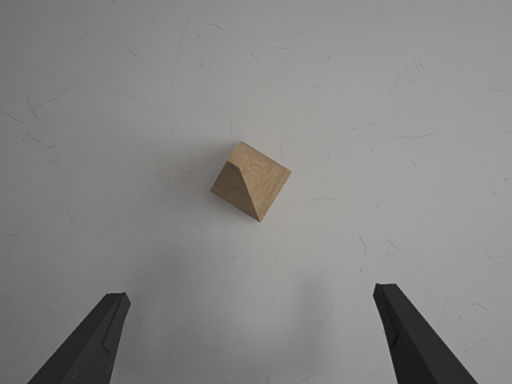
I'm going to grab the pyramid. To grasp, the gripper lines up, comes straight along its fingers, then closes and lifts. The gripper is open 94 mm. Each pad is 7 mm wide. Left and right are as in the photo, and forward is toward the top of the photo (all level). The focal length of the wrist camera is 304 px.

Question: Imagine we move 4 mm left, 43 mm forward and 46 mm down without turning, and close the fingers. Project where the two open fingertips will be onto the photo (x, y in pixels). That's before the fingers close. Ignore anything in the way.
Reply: (161, 194) and (334, 186)

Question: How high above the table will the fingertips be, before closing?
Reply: 40 mm

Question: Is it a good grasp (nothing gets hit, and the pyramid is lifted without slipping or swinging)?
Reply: No.
